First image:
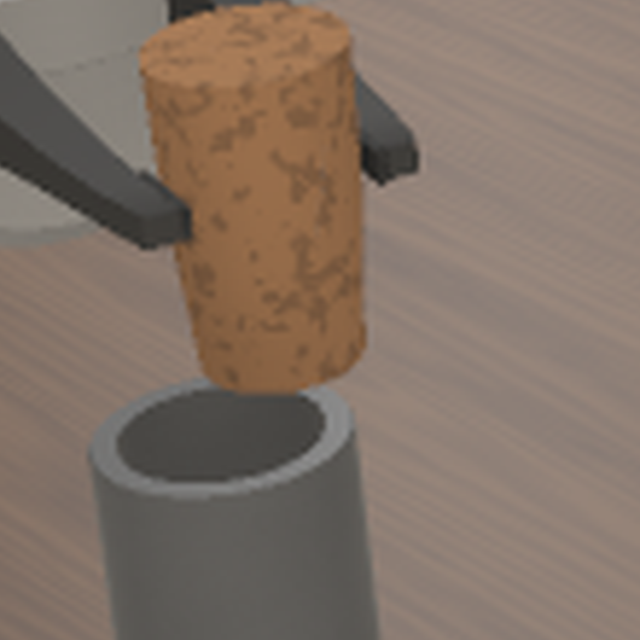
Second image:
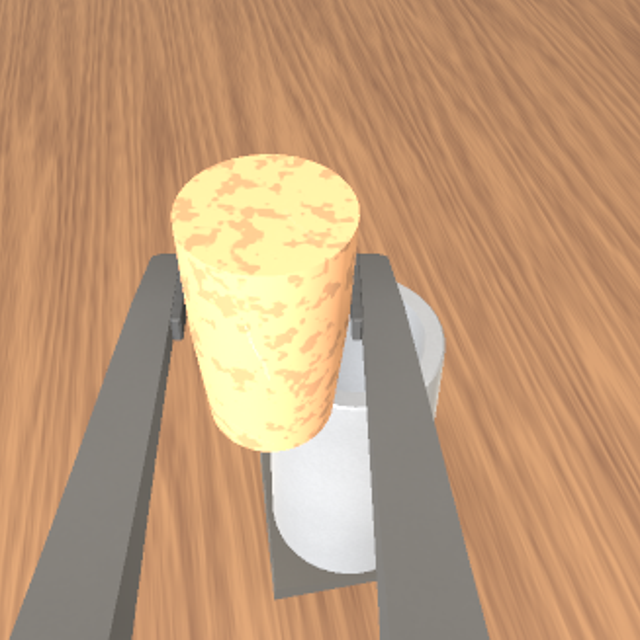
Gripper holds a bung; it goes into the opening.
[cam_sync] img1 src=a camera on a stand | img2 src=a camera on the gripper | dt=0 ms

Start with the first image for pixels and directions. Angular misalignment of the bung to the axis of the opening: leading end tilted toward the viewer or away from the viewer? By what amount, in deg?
0 degrees

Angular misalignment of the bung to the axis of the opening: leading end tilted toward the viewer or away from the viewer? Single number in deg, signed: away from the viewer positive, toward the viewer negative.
0

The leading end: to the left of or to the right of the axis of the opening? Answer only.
Right

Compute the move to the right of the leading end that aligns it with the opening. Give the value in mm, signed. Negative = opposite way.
-9.0

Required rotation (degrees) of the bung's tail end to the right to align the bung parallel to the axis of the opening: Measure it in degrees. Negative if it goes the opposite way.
0

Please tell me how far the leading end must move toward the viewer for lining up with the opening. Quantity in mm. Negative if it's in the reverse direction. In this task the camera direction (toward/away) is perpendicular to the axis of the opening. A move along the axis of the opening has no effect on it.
19.1
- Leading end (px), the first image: [283, 355]
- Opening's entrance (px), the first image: [221, 433]
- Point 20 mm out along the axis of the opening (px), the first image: [202, 286]
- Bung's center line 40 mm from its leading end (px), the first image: [247, 68]
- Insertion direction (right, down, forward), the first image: [0.11, 0.95, 0.28]
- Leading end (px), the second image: [272, 398]
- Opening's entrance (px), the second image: [355, 334]
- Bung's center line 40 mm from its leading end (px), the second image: [266, 226]
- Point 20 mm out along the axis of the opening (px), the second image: [359, 257]
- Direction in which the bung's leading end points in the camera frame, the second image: [0.00, 0.79, 0.61]
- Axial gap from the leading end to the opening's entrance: 0.2 mm
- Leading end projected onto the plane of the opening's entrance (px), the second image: [272, 399]
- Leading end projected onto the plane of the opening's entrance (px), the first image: [283, 356]
